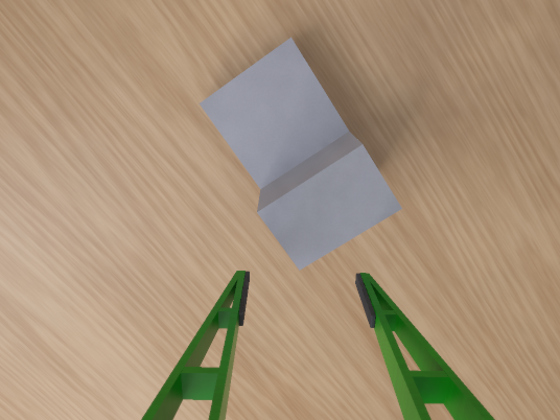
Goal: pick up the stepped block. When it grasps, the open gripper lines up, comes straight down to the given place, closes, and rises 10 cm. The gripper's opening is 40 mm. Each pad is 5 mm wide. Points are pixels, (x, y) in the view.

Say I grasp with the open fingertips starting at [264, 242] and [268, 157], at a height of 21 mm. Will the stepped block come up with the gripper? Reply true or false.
false
